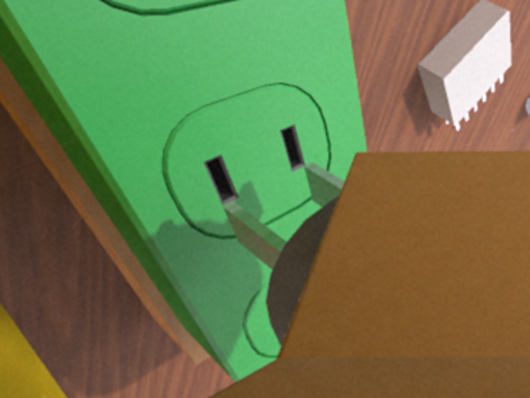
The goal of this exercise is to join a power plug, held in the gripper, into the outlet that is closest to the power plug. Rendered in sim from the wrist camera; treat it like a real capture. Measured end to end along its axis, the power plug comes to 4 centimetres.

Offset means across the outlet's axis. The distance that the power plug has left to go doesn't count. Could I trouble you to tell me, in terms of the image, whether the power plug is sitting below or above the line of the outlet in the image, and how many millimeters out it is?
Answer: Below, 3 mm
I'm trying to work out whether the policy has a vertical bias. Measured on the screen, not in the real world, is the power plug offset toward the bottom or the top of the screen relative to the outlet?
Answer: Bottom
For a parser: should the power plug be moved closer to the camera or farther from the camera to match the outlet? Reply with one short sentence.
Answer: It should be moved farther from the camera.
